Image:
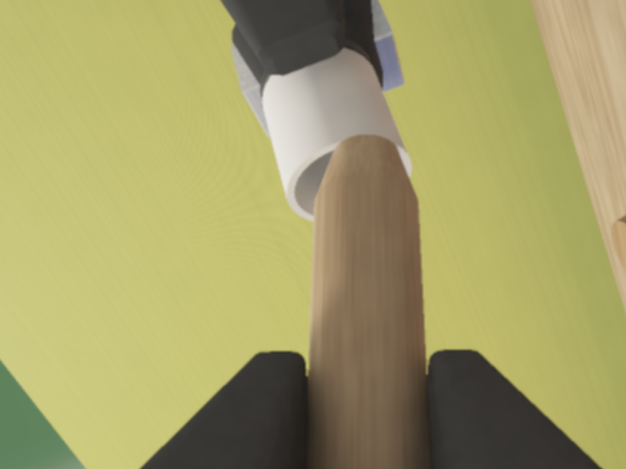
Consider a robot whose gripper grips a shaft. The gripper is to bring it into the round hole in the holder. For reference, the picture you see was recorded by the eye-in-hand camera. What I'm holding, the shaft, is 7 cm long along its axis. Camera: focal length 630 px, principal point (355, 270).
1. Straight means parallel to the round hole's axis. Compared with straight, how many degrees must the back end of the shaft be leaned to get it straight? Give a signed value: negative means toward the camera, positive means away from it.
-2°

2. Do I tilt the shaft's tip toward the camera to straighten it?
No.

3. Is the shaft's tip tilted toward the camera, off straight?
Yes.

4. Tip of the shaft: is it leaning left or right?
Right.

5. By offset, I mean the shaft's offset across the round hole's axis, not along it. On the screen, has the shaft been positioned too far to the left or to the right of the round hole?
It has been positioned too far to the right.

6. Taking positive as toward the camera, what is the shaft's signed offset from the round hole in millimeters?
+9.2 mm
